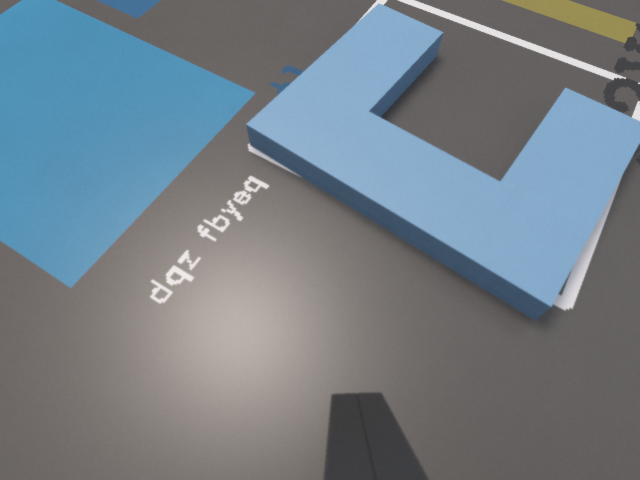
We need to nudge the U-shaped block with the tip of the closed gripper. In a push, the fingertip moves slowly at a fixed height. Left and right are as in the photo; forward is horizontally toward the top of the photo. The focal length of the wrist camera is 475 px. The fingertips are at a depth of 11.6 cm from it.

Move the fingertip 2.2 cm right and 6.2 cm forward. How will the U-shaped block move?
It slides along with almost no turn.
